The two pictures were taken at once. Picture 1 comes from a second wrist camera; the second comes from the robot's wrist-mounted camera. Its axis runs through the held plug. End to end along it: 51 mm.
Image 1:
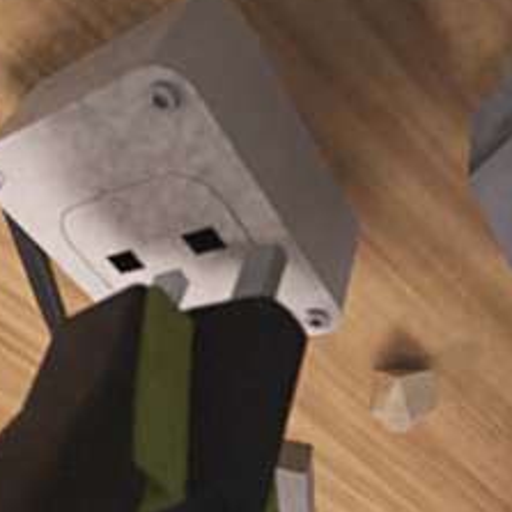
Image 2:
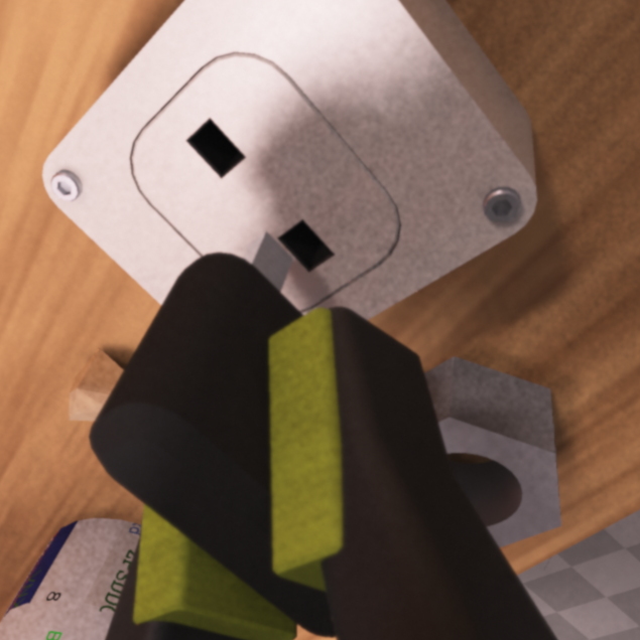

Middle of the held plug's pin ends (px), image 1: (218, 264)
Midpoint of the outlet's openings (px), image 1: (162, 252)
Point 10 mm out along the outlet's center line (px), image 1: (145, 287)
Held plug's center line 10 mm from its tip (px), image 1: (202, 304)
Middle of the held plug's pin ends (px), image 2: (316, 296)
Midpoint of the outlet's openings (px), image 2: (262, 199)
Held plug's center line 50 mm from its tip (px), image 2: (242, 540)
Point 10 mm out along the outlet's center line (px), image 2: (246, 228)
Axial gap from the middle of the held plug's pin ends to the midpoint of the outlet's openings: 7.3 mm
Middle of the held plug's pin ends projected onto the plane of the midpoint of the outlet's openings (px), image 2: (325, 272)
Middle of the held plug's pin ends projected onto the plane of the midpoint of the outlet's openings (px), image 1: (229, 237)
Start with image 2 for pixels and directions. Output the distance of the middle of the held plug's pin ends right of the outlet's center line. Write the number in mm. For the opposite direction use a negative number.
+14.7
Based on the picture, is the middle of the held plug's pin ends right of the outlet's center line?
Yes
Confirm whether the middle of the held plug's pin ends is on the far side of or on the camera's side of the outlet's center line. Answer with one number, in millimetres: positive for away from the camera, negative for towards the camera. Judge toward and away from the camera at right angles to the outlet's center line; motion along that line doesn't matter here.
+8.3
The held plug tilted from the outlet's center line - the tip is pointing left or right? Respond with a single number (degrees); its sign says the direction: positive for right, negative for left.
-1
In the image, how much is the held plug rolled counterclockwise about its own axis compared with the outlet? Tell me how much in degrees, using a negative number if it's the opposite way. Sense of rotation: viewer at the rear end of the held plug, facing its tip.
0
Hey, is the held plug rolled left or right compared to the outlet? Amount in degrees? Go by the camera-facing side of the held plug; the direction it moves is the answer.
0°
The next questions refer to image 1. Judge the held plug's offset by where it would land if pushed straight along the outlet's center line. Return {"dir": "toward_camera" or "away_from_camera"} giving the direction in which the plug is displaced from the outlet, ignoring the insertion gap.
{"dir": "toward_camera"}
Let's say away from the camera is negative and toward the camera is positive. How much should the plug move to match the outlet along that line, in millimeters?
-12.8 mm
